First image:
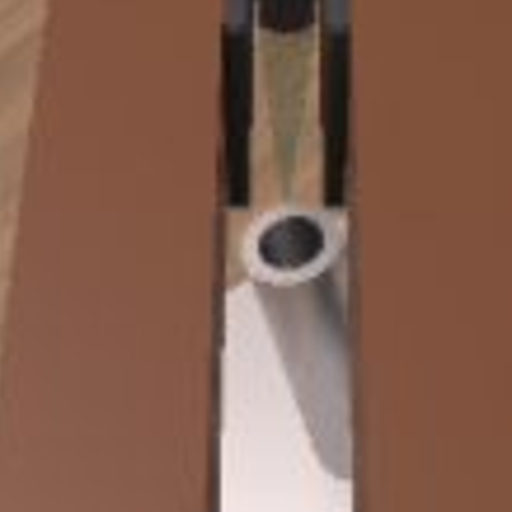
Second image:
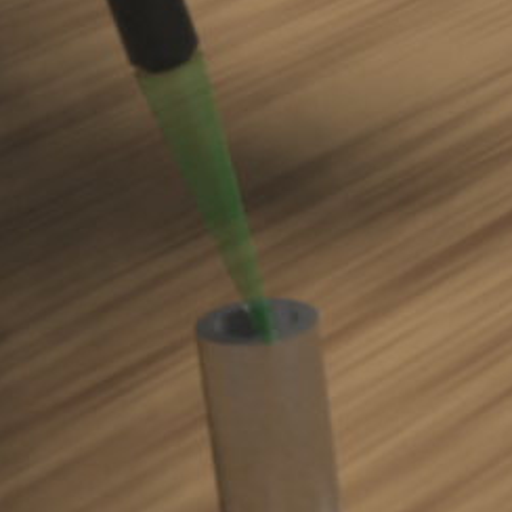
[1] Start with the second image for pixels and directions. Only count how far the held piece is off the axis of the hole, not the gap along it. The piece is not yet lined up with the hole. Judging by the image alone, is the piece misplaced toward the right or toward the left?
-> Toward the right
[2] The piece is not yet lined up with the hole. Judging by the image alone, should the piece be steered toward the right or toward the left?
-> Toward the left
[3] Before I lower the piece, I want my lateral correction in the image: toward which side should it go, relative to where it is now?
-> The left.
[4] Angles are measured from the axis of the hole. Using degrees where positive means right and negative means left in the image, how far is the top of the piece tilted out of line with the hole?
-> -11°
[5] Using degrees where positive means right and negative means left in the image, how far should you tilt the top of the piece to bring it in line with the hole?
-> 11°
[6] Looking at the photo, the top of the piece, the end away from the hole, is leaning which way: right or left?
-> left
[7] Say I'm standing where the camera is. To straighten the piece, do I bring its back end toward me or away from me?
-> Away
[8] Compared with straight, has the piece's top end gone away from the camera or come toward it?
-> Toward
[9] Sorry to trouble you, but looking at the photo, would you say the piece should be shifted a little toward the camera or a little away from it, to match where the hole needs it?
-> away
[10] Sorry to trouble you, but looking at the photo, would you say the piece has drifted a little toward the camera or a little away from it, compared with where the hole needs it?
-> toward
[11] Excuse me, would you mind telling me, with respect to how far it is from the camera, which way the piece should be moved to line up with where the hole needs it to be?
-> Farther from the camera
